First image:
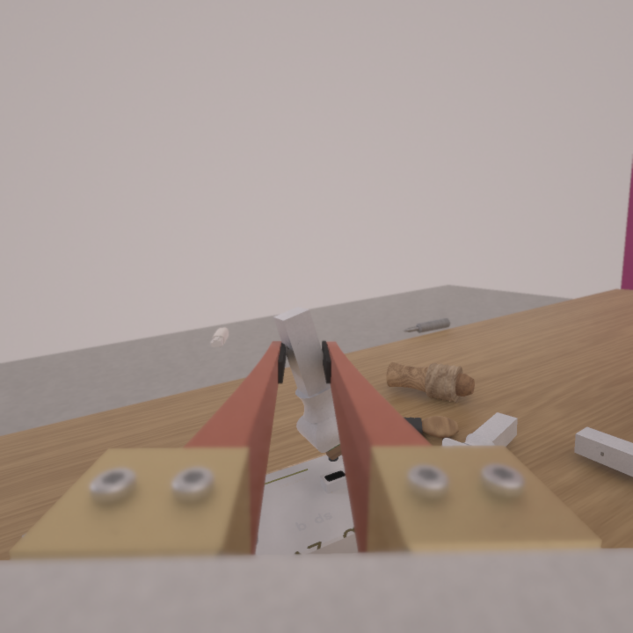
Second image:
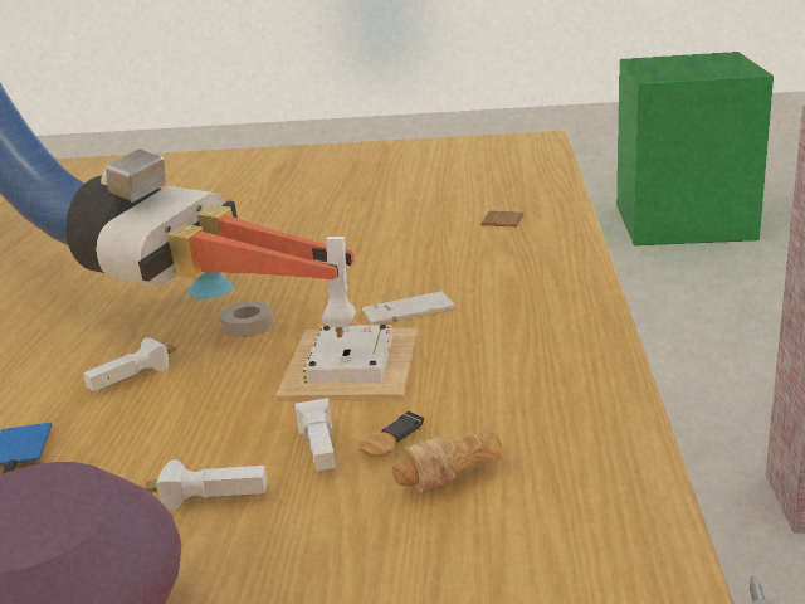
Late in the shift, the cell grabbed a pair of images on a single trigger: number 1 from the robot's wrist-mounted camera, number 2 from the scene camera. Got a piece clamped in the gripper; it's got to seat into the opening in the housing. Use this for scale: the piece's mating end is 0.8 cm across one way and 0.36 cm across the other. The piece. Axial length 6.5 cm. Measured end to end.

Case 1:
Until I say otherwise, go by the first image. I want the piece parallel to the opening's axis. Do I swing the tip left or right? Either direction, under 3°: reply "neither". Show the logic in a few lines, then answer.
Tip at [337, 455]
50 mm back along its center line: [302, 348]
If it were straight, that would be at [327, 341]
The difference has a component of 25.8 px left
At about 2.57 px/mm, that's 25.8 / 2.57 = 10.0 mm
Its tail end leans asin(10.0 / 50) = 12° that way, so its tip points right
Answer: left
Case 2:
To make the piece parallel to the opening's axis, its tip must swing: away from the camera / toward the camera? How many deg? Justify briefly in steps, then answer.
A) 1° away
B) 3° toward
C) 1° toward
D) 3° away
If it were straight, the piece would be seen about 57° from end-on
It's seen about 54° from end-on
Its tail end leans 57 - 54 = 3° toward the camera, so its tip points away from the camera
Answer: B
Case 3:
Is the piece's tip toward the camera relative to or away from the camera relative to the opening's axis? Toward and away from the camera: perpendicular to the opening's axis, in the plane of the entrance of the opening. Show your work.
The first image: tip at [337, 455], opening at [335, 475]
The second image: tip at [339, 336], opening at [346, 352]
Let g be the gap along the axis, d the offset away from the first image's camera, and s the offset to the right in the first image
s ≈ 1.6 mm
In the first image it looks 8.0 mm out along the axis: 0.82 g + 0.58 d = 8.0
In the second image it looks 10.6 mm out along the axis: 0.89 g - 0.27 d - 0.37 s = 10.6
Solving: g = 11.7 mm, d = -2.8 mm
Answer: toward
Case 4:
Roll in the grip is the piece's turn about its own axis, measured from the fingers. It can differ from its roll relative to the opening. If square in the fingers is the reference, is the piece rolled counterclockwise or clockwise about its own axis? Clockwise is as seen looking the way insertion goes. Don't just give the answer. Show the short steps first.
Across its tip, its midline runs from [330, 458] to [342, 451]
Square in the fingers, that would run from [330, 457] to [344, 453]
So it's rolled about 26° counterclockwise
Answer: counterclockwise
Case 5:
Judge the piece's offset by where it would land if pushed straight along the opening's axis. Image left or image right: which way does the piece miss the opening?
Image right
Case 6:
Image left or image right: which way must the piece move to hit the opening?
Image left
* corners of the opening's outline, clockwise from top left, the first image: [323, 476], [341, 469], [346, 475], [328, 482]
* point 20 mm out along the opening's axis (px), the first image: [331, 434]
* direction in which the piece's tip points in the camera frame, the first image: [0.28, 0.92, 0.27]
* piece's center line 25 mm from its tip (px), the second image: [338, 299]
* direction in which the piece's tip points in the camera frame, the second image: [0.03, 0.98, 0.21]
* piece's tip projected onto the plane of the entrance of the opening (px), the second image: [341, 352]
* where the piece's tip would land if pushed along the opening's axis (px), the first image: [338, 479]
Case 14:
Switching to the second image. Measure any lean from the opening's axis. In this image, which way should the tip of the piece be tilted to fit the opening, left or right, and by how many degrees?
Right, 4 degrees
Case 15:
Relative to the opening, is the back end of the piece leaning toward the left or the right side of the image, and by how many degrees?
Toward the right side, 4 degrees
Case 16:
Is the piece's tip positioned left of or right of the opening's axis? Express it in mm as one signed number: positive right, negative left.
-3.1
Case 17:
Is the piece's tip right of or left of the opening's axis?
left
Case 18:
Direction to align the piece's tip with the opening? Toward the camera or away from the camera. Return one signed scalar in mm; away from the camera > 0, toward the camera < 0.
-0.4
